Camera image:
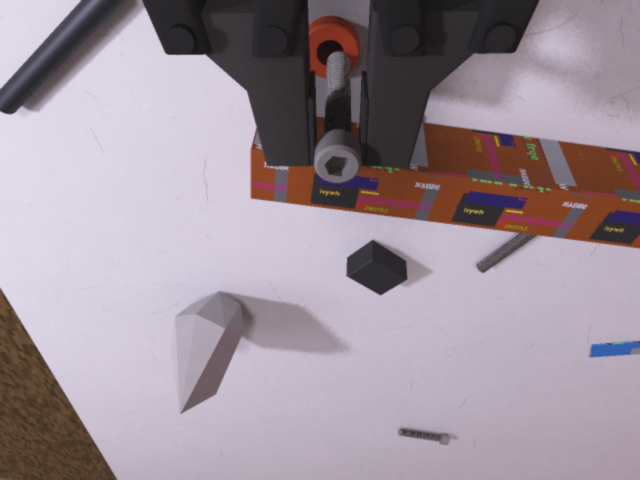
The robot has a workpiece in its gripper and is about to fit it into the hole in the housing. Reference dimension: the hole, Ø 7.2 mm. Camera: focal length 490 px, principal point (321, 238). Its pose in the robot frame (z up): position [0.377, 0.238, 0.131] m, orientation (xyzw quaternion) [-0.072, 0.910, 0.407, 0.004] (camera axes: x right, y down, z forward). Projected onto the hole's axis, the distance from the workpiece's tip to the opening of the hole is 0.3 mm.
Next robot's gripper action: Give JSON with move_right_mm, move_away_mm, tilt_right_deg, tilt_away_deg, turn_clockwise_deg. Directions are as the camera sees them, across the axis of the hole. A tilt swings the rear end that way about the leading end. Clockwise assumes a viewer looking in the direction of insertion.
{"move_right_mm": -2.3, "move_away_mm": -1.9, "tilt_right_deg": -2, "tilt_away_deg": 2, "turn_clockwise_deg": 0}
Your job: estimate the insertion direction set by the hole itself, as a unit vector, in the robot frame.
[0.00, 0.00, -1.00]
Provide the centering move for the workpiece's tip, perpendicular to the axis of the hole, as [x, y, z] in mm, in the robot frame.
[2.4, -1.8, 0.0]
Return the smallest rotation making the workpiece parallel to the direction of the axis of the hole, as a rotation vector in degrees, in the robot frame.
[-3, 2, 0]
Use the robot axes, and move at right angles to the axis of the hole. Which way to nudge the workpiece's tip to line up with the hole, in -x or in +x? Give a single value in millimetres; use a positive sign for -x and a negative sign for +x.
-2
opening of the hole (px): (330, 53)
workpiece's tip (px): (338, 62)
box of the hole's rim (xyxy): [316, 39, 344, 66]
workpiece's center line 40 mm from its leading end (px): (337, 153)
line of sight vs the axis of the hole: 27°
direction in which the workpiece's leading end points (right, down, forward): [0.03, -0.72, 0.70]
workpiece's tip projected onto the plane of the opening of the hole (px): (338, 61)
